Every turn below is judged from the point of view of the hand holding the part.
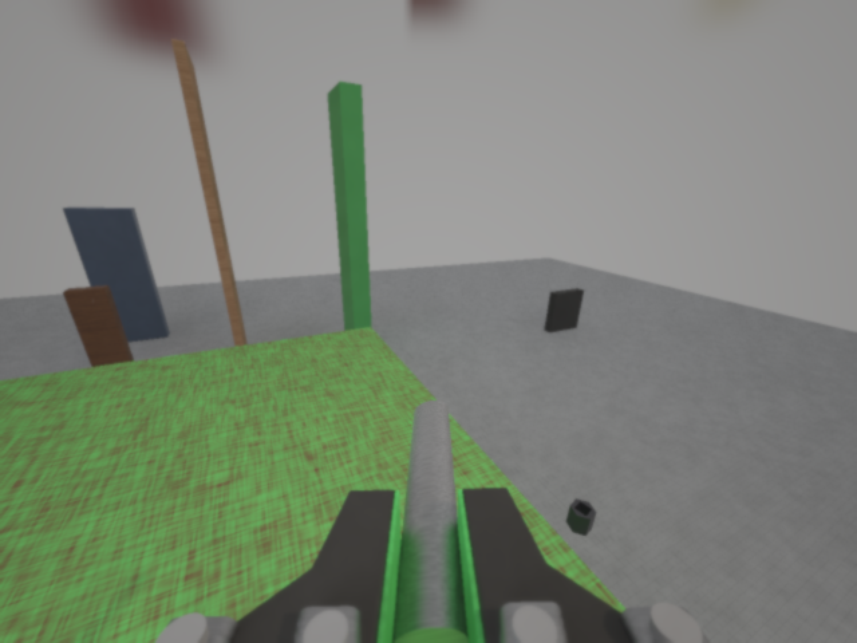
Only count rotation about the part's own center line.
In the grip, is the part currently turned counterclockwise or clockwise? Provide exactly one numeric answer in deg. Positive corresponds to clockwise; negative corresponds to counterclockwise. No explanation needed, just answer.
-15

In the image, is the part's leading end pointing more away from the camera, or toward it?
Away
